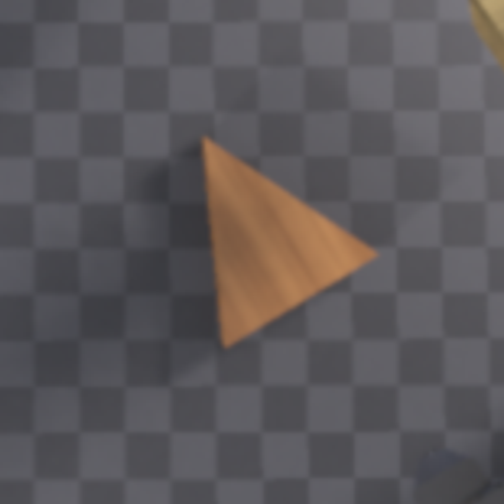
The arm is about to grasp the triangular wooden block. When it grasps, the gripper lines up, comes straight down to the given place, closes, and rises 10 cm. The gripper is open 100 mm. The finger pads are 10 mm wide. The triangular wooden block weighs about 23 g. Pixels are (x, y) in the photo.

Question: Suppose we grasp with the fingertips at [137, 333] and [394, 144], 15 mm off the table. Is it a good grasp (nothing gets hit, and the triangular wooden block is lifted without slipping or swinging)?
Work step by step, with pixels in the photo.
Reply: Way in: clear.
The fingers overlap it by 9 mm from their tips.
Width at the pads: 40 mm
Once gripped, the pads press on it about 25° from head-on.
Weight: about 23 g
Center of mass: [267, 245], 2 mm horizontally from the middle of where it's gripped
The pads can hold that.
Answer: Yes
